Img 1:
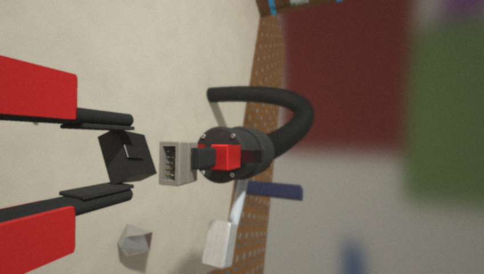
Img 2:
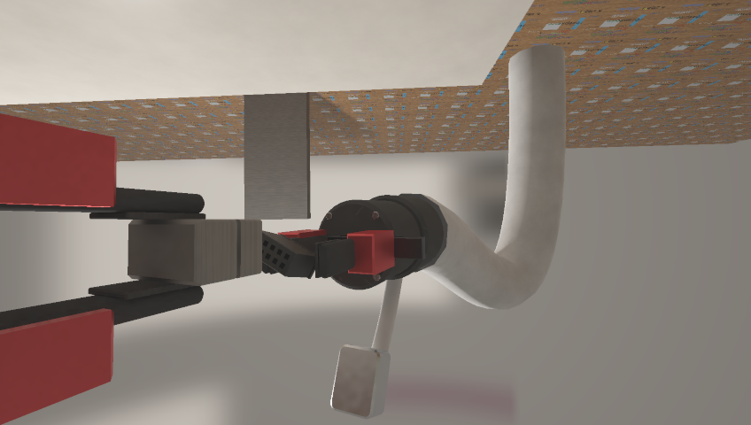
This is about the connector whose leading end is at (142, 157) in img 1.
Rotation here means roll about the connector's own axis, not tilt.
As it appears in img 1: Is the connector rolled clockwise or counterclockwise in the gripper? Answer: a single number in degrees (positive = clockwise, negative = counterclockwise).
-24
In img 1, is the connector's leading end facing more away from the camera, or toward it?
away
